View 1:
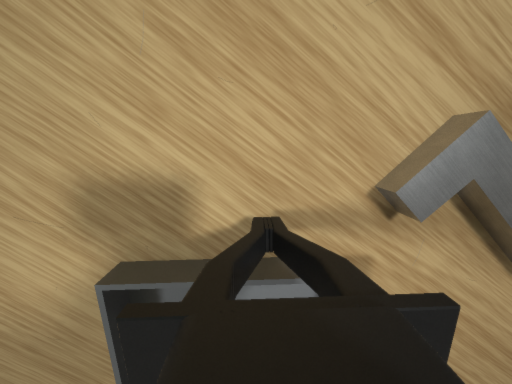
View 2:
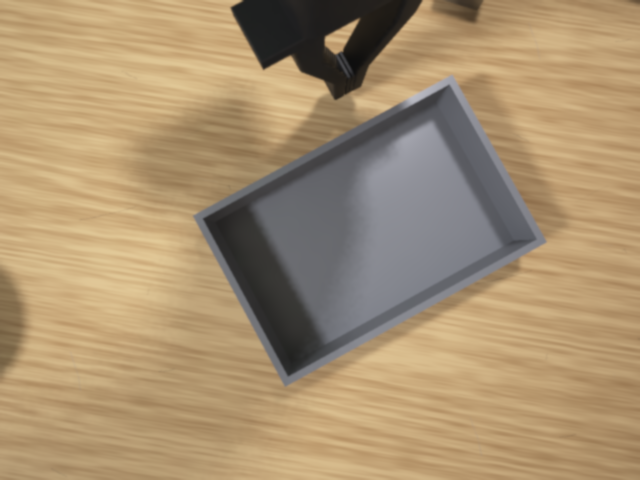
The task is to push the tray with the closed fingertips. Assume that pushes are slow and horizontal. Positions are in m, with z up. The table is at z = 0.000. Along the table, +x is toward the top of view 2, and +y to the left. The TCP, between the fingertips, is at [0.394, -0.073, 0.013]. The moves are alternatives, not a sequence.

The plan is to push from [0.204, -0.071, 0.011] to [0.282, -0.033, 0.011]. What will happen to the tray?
It slides, and turns clockwise by about 30° (seen from above).

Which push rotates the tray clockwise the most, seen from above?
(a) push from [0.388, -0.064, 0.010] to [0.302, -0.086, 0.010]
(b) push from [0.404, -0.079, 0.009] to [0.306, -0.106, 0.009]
(b)

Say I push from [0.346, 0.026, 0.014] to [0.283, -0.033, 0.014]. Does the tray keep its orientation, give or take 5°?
No.

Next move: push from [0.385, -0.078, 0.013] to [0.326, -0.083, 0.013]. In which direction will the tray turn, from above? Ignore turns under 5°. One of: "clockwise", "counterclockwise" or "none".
none

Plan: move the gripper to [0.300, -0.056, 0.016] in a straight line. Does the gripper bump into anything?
Yes

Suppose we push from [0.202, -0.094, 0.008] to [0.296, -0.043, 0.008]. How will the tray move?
It slides, and turns clockwise by about 30° (seen from above).

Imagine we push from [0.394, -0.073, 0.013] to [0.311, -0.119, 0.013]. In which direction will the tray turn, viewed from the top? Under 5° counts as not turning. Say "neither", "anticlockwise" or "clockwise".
clockwise

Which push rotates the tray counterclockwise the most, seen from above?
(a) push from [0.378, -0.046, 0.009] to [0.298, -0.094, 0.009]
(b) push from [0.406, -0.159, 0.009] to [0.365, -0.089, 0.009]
(b)

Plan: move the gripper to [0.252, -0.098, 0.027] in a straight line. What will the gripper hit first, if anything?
The tray
